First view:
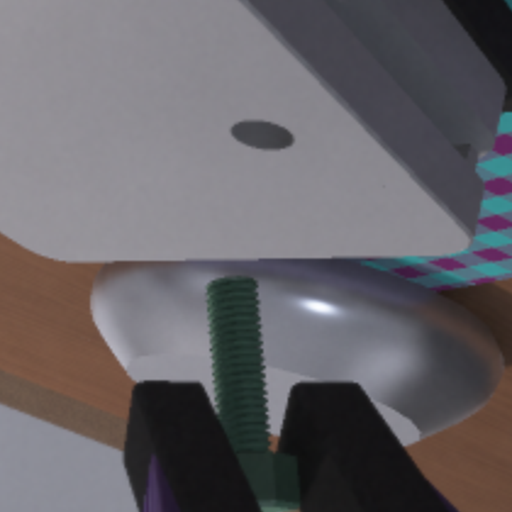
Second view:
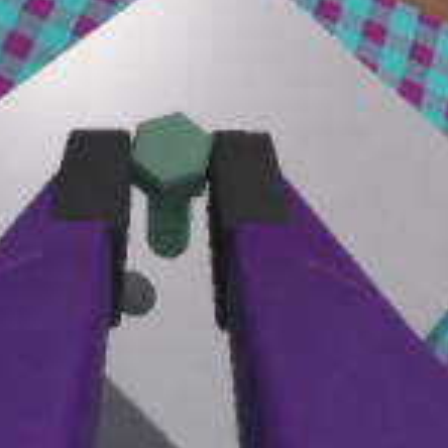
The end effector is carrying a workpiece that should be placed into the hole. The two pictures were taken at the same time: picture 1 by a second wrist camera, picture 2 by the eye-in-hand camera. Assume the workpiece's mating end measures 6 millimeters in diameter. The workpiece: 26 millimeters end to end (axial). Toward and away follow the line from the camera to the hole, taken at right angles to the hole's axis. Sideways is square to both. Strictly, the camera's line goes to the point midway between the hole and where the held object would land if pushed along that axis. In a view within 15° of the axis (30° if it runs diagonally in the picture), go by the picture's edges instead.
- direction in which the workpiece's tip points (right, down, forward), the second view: [0.03, 0.52, 0.85]
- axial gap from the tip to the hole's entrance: 1.9 cm
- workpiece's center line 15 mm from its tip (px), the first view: (241, 410)
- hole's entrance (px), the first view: (262, 135)
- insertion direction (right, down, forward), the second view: [-0.27, 0.54, 0.79]
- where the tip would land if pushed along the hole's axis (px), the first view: (270, 133)
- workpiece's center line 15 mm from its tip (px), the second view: (169, 189)
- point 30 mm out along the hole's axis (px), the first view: (200, 368)
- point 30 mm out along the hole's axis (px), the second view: (198, 196)
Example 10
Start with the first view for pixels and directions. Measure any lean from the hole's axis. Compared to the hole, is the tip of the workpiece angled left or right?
Left.
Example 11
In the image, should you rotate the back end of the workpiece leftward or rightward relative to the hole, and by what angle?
Leftward, 17.8°
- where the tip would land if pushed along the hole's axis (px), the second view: (127, 299)
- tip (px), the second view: (168, 239)
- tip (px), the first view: (231, 283)
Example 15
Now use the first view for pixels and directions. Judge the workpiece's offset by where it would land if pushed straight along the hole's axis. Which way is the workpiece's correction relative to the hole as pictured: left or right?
Left
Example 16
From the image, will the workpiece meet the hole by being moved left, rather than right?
Yes
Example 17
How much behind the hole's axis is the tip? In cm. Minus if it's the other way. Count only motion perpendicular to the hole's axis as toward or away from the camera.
-0.1
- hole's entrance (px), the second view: (132, 293)
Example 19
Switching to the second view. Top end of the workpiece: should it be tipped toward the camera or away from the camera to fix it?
away
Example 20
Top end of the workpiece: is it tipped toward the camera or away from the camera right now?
toward
